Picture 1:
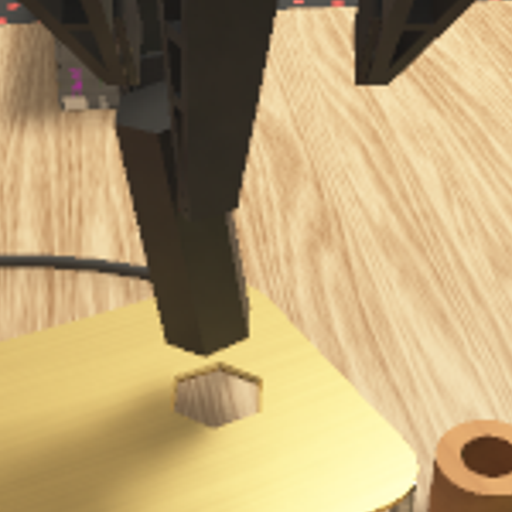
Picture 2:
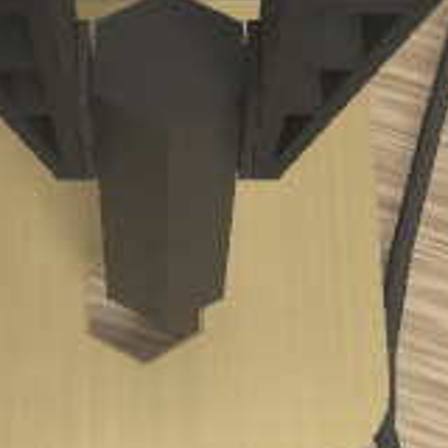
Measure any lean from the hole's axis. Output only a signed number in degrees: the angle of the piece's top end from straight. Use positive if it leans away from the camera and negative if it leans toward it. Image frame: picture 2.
9

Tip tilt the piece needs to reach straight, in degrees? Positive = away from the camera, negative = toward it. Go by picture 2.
+9°

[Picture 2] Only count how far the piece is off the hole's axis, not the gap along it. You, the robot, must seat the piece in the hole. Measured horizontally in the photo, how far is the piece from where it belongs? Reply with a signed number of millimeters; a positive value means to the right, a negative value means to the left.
+3.7 mm

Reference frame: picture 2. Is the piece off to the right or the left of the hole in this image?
The right

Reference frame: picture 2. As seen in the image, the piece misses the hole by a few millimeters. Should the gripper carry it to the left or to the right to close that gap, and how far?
To the left, 3.7 mm
